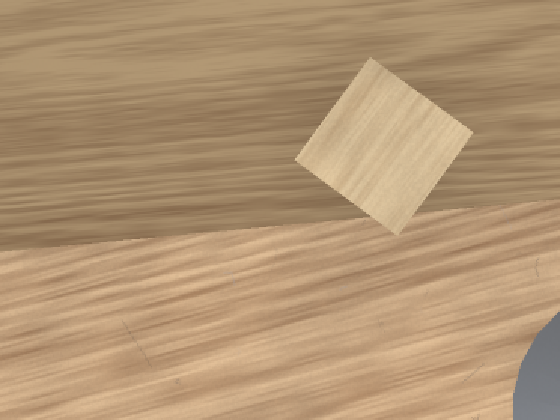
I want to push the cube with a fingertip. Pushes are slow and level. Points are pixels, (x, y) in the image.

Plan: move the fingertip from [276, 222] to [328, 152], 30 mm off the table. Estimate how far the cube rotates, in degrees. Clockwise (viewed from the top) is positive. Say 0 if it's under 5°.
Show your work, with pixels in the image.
In the image, it goes mostly up.
The center of mass is at [382, 148].
The push's line passes left of the center of mass.
Pushing up, left of the center of mass, turns it clockwise.
Answer: 27
